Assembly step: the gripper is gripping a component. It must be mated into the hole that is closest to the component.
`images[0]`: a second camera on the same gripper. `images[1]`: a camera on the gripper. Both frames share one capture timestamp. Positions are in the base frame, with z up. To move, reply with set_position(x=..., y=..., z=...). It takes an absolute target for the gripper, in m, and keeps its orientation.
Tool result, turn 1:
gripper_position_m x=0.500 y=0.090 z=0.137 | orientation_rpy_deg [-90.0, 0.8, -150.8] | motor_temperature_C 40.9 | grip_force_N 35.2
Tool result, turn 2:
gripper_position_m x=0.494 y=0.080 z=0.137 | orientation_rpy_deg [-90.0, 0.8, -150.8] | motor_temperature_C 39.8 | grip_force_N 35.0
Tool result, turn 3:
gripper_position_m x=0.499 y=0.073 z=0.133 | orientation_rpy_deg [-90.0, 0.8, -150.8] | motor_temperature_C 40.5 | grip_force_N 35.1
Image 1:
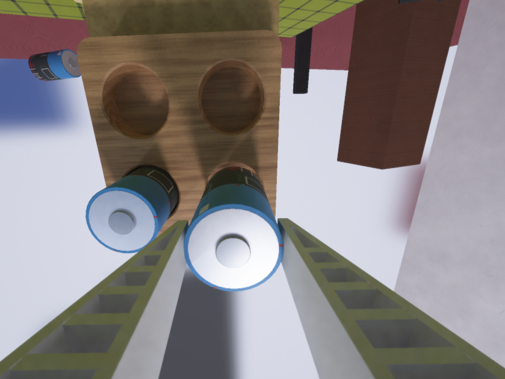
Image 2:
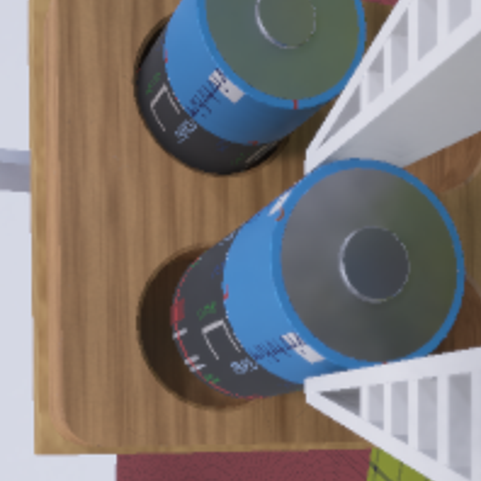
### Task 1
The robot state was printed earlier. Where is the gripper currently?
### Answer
x=0.499 y=0.073 z=0.133
